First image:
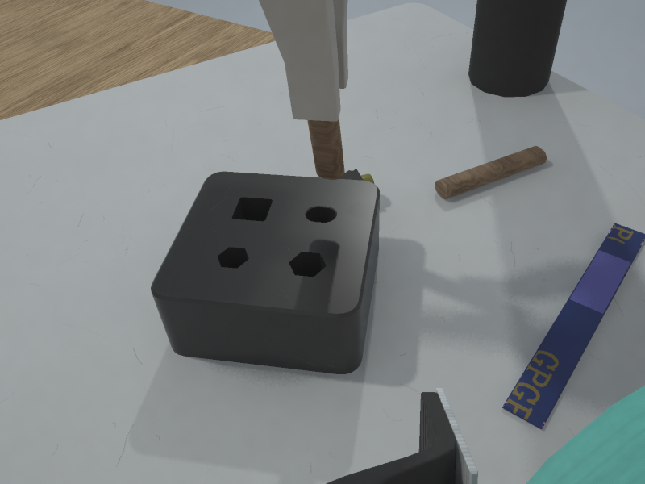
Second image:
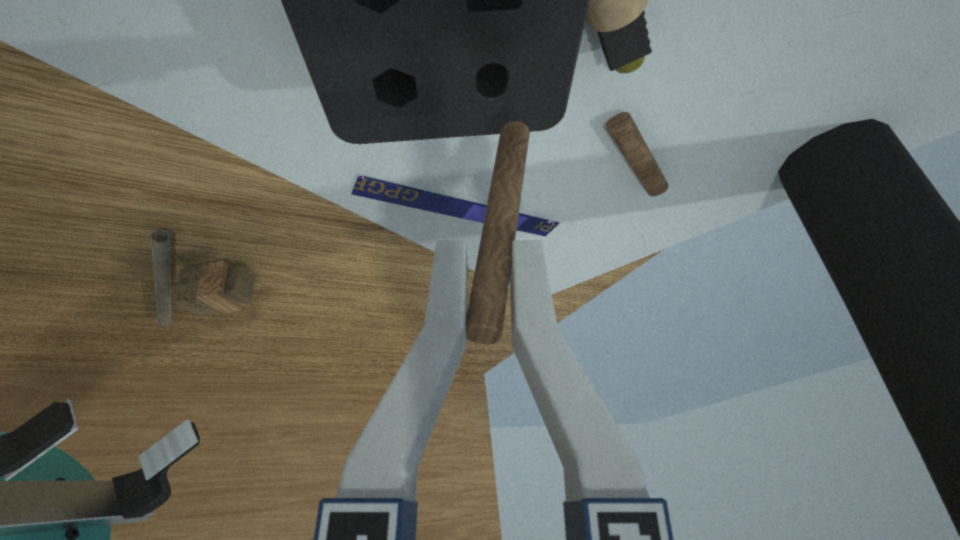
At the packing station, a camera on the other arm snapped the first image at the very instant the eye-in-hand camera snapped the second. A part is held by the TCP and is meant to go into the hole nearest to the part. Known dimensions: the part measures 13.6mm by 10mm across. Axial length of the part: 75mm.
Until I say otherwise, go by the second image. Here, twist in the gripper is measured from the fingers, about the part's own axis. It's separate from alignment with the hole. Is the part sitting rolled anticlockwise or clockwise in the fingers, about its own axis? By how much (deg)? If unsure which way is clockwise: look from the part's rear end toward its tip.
Clockwise, 7°
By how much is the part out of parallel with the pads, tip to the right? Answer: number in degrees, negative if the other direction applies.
9
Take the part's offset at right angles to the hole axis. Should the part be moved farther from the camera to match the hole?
No
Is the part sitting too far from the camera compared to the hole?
Yes
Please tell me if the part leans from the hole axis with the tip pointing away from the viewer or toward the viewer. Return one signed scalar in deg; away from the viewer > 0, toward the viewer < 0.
3
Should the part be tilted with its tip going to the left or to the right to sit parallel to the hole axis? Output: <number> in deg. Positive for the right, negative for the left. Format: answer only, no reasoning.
-14
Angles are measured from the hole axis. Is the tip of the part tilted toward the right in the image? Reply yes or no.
yes
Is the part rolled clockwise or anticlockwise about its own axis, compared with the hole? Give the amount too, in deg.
Clockwise, 7°
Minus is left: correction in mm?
-4.5 mm
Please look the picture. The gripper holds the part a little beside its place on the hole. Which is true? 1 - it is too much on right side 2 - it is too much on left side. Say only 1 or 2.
1
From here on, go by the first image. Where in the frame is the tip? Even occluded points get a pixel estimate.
[330, 171]
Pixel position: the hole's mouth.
[320, 214]
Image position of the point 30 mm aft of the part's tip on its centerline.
[324, 127]
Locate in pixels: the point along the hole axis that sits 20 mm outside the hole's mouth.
[318, 181]
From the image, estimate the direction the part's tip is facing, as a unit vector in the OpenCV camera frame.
[0.10, 0.54, 0.84]
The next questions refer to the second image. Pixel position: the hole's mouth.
[492, 82]
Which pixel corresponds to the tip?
[514, 135]
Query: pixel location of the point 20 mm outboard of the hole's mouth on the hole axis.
[498, 121]
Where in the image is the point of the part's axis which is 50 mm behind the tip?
[494, 257]
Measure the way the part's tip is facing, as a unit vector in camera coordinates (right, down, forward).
[0.15, -0.86, 0.48]
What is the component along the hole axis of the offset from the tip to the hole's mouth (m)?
0.0220 m
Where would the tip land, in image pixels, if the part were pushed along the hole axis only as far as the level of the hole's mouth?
[506, 92]
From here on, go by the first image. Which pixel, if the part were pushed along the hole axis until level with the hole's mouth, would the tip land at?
[332, 207]
